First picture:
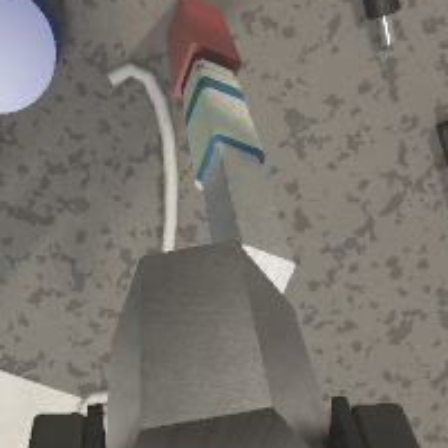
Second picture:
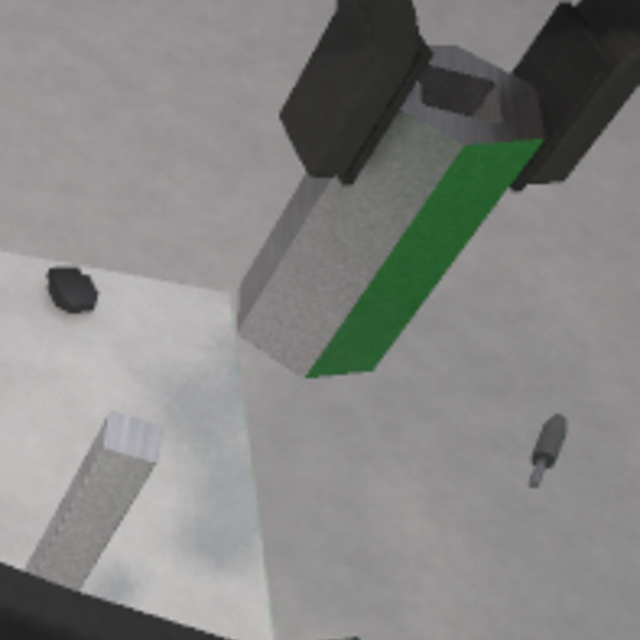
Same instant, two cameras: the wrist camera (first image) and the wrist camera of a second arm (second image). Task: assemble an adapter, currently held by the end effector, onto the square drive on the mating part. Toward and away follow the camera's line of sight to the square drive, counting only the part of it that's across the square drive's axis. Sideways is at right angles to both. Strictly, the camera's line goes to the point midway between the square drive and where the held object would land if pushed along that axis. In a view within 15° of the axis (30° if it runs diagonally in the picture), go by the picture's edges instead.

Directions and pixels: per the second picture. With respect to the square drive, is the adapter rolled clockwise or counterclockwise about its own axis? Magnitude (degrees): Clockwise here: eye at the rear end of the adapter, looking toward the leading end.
Counterclockwise, 1°

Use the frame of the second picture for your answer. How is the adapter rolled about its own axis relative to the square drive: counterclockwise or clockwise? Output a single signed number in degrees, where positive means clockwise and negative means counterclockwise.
-1

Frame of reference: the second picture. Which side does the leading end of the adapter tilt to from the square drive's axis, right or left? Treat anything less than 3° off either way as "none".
none

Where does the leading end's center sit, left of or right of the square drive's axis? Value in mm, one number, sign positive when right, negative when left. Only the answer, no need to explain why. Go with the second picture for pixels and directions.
13.7

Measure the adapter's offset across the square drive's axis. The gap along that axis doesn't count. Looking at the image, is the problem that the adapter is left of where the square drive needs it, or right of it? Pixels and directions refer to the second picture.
It's right of it.
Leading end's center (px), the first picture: (201, 322)
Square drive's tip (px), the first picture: (257, 280)
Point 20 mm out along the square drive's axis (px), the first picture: (270, 332)
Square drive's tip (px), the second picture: (133, 436)
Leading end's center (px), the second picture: (303, 328)
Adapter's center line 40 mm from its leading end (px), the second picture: (447, 110)
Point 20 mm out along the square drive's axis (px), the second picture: (178, 357)
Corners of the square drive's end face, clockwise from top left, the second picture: (109, 409), (163, 425), (157, 463), (103, 447)
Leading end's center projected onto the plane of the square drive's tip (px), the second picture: (206, 476)
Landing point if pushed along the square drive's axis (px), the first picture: (190, 228)

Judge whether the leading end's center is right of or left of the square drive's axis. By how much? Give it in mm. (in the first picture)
Left, 8.7 mm
